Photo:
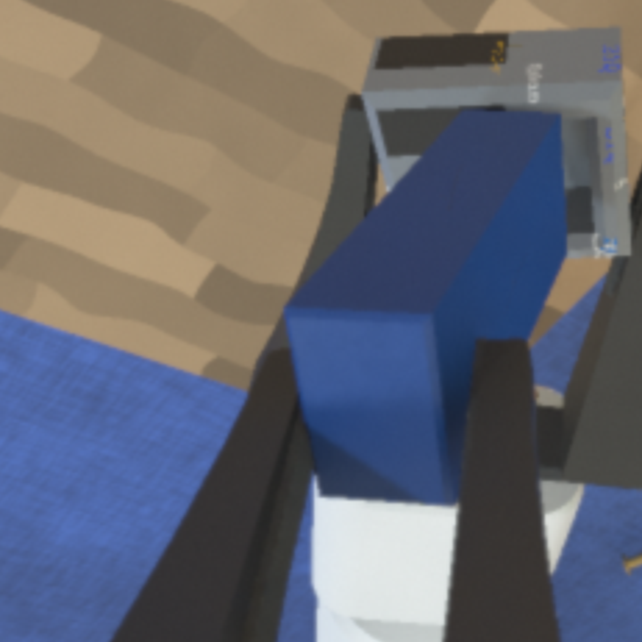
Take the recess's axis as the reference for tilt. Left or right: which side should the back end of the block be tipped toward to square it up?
Right

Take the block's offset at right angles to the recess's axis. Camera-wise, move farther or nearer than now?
Farther

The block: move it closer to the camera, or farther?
Farther

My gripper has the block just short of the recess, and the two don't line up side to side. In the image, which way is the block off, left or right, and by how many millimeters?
Left, 4 mm

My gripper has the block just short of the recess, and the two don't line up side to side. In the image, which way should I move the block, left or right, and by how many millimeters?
Right, 4 mm

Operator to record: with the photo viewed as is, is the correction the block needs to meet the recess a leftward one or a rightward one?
Rightward

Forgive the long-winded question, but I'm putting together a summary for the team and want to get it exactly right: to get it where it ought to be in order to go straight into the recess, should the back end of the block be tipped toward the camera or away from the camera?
Away
